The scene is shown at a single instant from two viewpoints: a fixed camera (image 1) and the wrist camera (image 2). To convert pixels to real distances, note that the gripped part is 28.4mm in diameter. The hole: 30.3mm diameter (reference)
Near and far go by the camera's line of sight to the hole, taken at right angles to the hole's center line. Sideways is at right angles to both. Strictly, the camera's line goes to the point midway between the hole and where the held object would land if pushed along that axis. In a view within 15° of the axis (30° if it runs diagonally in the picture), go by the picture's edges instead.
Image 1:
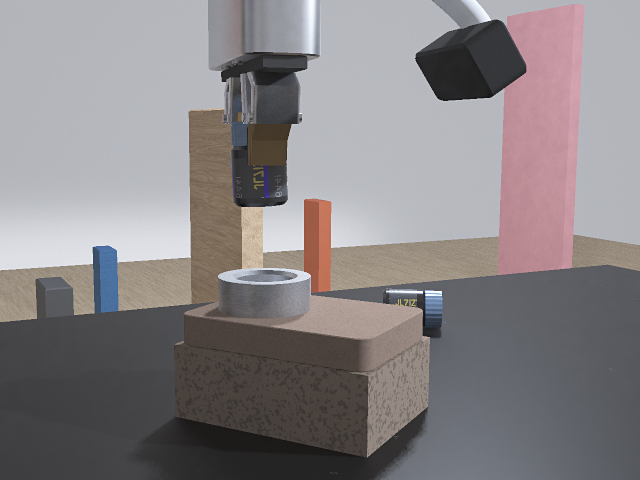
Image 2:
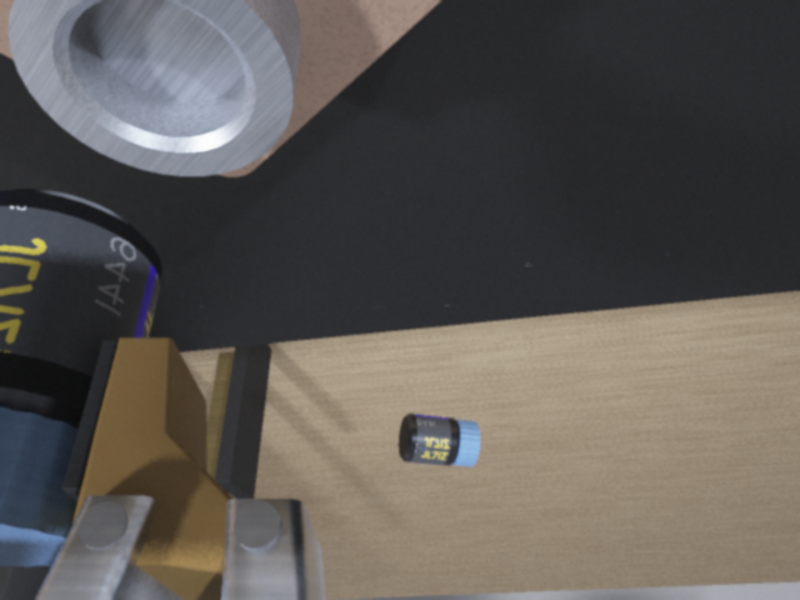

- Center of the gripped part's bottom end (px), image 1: [260, 204]
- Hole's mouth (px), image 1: [264, 275]
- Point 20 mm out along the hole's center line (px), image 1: [264, 237]
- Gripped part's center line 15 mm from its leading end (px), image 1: [259, 175]
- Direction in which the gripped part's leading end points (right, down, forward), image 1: [0.03, 0.99, 0.14]
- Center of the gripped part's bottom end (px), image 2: [65, 243]
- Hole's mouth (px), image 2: [157, 81]
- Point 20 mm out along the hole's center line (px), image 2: [132, 162]
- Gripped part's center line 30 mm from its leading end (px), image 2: [1, 437]
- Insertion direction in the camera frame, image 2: [0.00, -0.83, 0.56]
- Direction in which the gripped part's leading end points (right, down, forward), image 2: [0.01, -0.85, 0.52]
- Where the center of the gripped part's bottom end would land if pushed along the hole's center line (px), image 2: [121, 83]
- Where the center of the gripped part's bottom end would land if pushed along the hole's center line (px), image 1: [260, 273]
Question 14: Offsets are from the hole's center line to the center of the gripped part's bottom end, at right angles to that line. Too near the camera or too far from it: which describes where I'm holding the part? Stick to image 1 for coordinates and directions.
Too far from it.
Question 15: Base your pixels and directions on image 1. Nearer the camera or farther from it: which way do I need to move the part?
Nearer the camera.
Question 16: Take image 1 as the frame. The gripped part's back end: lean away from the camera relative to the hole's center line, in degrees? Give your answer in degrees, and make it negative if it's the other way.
-0.1
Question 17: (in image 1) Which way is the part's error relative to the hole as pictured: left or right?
Left
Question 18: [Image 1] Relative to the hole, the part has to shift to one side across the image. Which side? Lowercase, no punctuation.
right
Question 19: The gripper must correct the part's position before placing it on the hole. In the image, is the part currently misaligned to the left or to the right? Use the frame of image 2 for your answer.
To the left
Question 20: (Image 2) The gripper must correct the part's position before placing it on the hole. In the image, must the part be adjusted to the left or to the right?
To the right
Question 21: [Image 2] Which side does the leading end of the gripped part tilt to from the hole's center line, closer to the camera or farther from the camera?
Closer
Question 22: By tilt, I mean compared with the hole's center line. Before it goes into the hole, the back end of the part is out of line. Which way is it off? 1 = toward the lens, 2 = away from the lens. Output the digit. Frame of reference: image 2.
2
